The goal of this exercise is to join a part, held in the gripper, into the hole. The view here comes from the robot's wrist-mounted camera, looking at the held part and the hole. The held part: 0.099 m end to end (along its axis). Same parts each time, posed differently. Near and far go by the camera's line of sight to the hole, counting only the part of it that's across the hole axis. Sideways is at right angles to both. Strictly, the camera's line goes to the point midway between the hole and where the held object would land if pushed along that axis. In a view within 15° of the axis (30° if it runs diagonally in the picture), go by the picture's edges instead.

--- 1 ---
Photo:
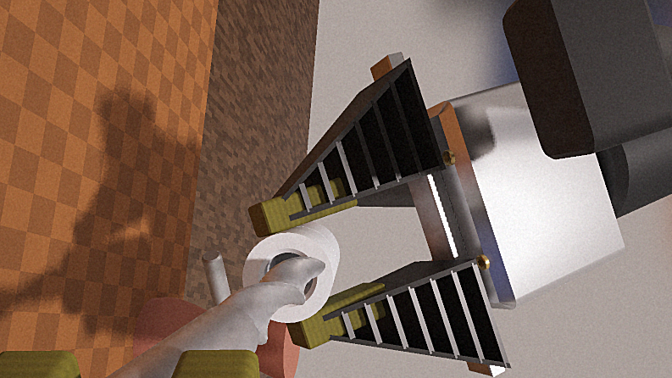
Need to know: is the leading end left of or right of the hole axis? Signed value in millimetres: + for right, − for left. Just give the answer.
5.2

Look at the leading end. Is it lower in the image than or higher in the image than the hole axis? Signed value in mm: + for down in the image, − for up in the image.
-2.3
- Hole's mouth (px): (287, 277)
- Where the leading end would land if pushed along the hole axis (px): (307, 269)

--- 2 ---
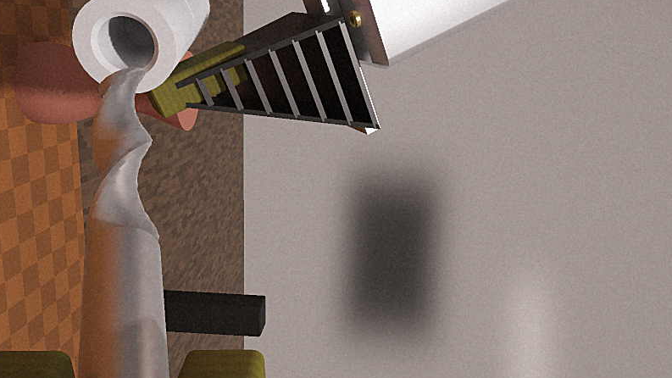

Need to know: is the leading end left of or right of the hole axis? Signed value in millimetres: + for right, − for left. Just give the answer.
2.3

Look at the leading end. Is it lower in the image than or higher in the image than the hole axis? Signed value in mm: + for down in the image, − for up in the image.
4.6
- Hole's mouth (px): (124, 45)
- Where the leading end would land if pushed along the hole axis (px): (137, 63)

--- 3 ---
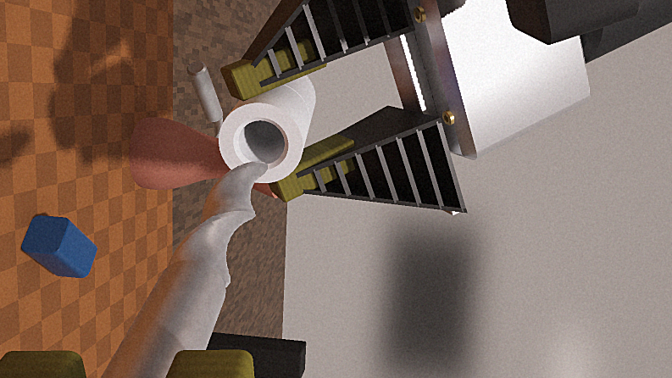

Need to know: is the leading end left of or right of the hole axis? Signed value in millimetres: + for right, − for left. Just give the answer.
0.0

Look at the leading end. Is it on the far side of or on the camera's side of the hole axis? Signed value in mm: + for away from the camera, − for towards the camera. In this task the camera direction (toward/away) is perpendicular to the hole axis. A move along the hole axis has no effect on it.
0.0
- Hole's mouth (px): (260, 144)
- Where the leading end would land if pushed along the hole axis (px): (260, 144)

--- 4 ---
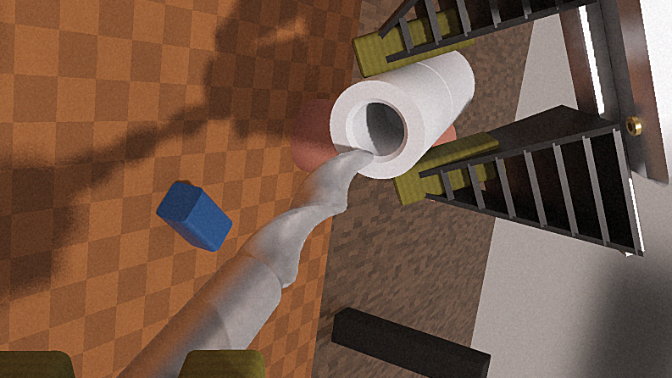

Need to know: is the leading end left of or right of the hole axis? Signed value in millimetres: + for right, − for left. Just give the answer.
-5.4

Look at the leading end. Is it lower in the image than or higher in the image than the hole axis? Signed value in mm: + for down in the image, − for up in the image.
7.7
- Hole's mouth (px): (376, 131)
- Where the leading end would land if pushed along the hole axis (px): (355, 158)

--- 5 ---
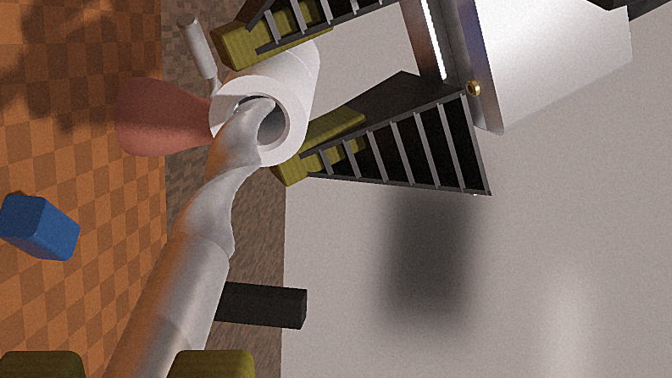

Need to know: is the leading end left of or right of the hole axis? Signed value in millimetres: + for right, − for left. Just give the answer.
-2.1

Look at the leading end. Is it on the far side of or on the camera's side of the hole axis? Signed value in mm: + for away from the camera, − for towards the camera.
-4.1
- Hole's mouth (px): (258, 122)
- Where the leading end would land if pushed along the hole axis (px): (255, 105)

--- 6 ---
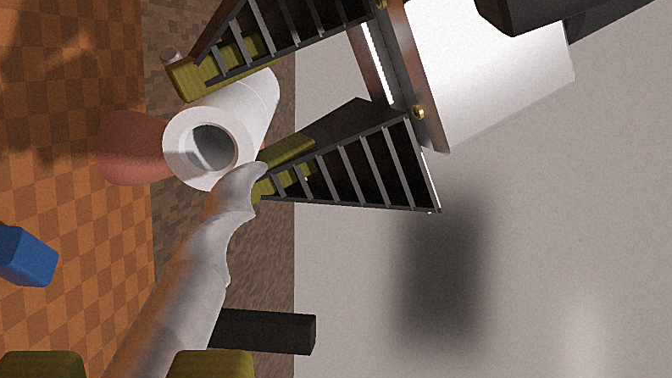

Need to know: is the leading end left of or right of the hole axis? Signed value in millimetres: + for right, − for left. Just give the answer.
11.3
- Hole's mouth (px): (208, 150)
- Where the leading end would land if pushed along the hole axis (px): (253, 159)

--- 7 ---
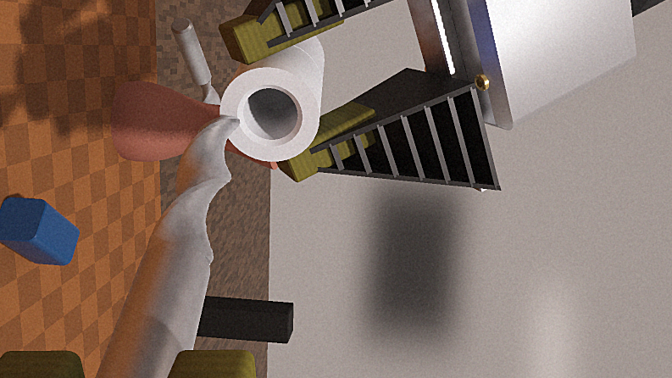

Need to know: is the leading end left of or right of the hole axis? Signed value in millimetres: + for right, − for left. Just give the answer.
-10.3

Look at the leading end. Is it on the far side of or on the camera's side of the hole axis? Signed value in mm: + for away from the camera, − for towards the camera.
7.3
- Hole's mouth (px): (270, 116)
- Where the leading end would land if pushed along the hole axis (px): (219, 125)

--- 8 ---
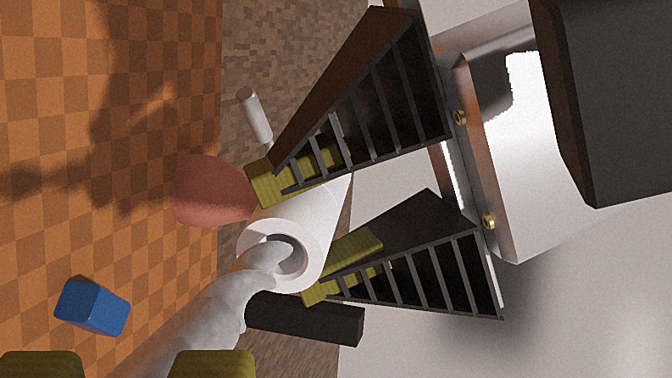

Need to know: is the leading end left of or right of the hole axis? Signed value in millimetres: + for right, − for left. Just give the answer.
-1.9

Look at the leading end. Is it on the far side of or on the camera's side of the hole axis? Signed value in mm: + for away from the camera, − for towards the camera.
-2.9
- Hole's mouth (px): (279, 257)
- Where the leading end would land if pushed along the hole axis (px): (276, 246)
